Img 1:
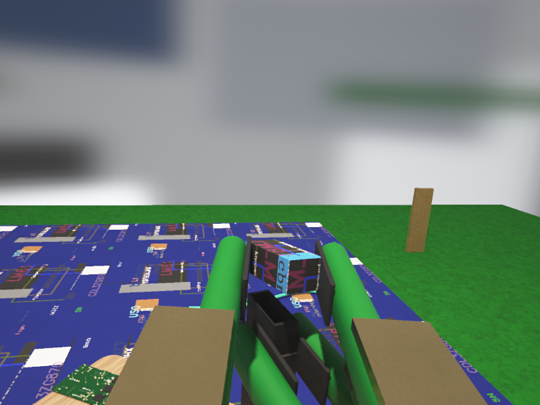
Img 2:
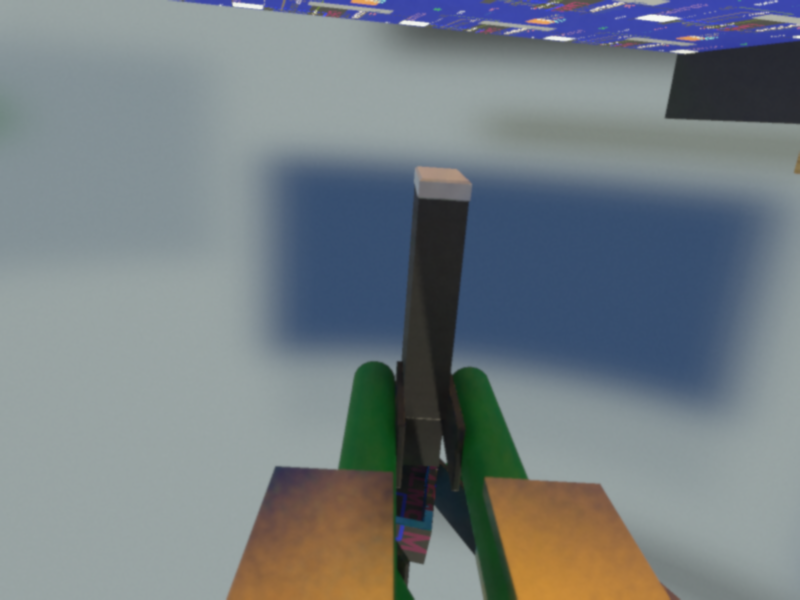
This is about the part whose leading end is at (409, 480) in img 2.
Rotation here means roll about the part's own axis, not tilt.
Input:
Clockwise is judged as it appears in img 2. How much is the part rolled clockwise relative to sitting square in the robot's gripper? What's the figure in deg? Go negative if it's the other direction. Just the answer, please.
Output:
31
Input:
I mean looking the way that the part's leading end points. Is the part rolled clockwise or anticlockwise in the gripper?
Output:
Anticlockwise
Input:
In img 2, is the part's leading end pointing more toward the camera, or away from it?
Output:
Toward
